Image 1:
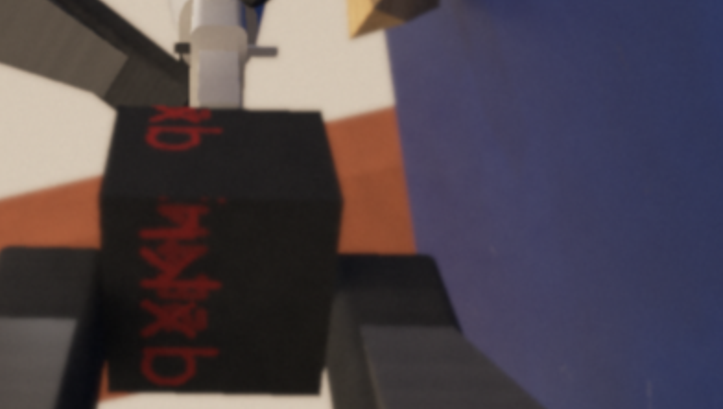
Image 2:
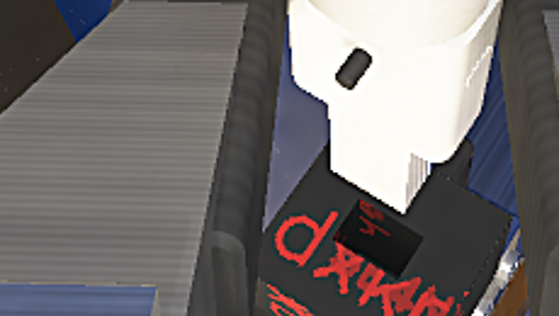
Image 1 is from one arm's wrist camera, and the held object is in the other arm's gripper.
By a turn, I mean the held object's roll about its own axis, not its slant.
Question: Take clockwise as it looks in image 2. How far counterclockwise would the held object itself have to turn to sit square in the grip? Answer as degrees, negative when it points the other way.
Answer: 31

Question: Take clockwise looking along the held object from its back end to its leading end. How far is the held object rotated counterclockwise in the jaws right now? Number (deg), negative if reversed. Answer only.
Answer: -31

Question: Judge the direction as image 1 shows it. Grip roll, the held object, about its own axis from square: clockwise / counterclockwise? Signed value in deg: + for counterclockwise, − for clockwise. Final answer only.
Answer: 31
